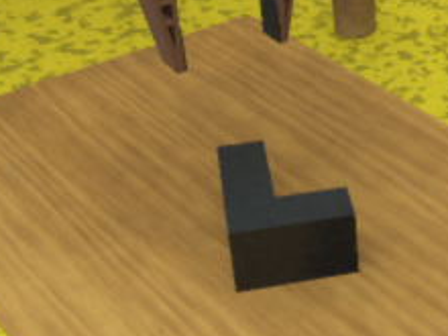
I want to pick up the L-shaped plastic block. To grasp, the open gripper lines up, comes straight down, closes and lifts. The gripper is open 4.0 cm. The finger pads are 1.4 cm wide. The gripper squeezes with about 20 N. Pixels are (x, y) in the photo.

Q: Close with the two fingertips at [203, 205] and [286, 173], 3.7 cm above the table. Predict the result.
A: The fingers miss it, and close on air.
